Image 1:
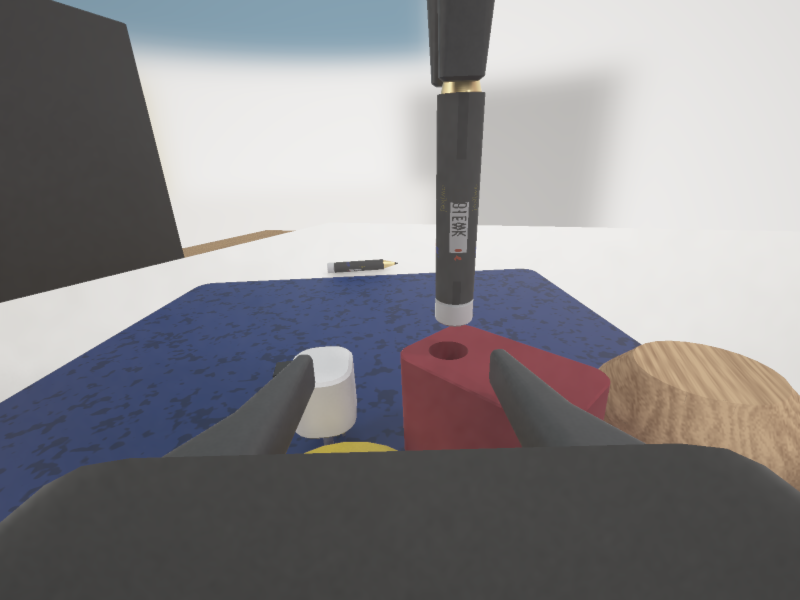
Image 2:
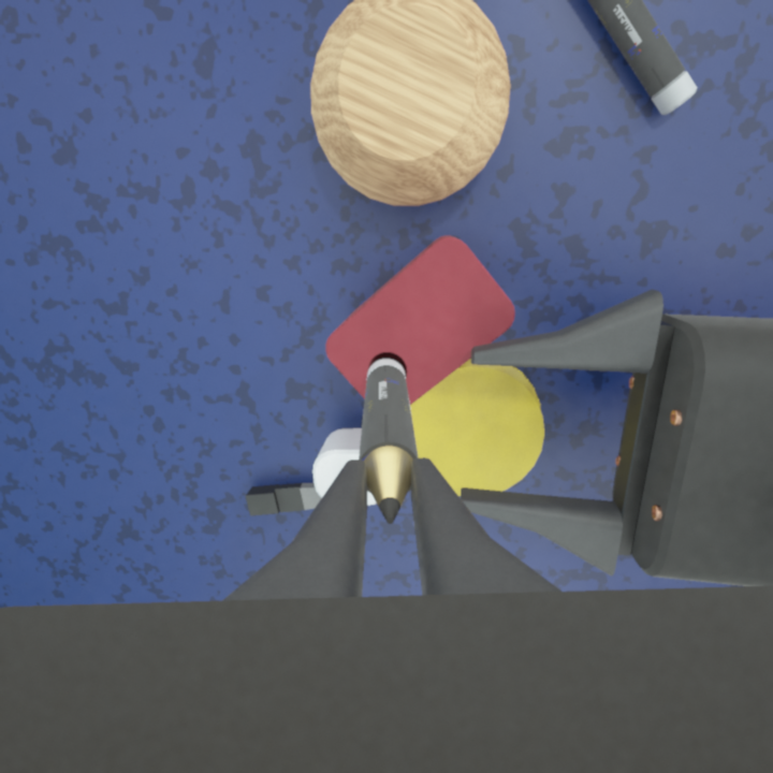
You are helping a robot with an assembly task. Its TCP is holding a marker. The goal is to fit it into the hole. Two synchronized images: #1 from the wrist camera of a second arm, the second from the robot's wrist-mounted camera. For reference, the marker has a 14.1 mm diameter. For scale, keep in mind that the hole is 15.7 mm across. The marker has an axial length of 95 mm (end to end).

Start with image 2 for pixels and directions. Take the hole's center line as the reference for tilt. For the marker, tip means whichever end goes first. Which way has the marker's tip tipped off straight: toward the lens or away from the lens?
Away from the lens, by 2°.

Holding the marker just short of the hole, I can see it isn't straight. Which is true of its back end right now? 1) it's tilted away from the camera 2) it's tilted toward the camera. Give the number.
2

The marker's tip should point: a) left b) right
b

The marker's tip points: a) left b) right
a

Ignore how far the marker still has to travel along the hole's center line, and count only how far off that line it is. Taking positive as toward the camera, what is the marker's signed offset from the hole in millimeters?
+2.0 mm

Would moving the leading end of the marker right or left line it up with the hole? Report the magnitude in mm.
0.2 mm left
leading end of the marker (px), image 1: (453, 318)
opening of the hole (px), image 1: (448, 350)
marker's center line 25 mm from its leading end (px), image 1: (455, 256)
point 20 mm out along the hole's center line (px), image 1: (448, 303)
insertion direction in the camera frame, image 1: [0.04, 0.94, 0.34]
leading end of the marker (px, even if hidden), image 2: (386, 376)
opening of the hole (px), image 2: (387, 371)
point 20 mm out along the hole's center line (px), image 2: (382, 386)
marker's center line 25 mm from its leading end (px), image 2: (386, 398)
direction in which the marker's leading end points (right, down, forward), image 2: [-0.01, -0.30, 0.95]
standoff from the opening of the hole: 13.8 mm
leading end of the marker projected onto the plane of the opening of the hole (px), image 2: (389, 366)
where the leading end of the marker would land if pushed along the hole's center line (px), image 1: (453, 350)

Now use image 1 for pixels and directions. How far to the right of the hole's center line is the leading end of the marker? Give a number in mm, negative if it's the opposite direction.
1.9

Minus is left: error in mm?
1.9 mm
